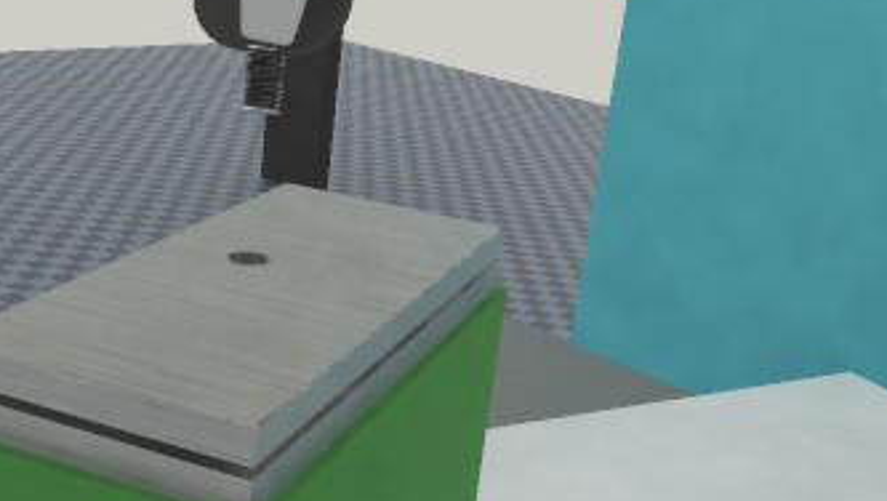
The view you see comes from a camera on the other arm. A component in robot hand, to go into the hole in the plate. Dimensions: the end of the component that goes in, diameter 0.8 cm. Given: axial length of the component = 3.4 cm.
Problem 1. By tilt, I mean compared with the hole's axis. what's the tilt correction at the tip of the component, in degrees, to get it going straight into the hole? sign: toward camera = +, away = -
-16°
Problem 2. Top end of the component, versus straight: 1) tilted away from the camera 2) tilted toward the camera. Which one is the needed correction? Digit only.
2
